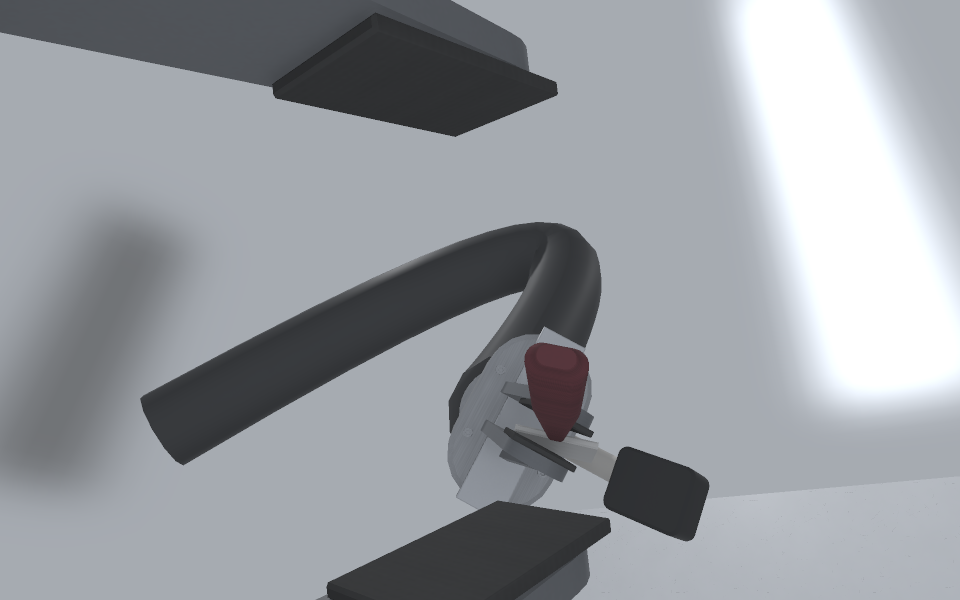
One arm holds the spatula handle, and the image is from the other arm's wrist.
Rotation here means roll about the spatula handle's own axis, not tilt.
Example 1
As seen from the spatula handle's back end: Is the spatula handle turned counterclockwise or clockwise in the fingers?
clockwise
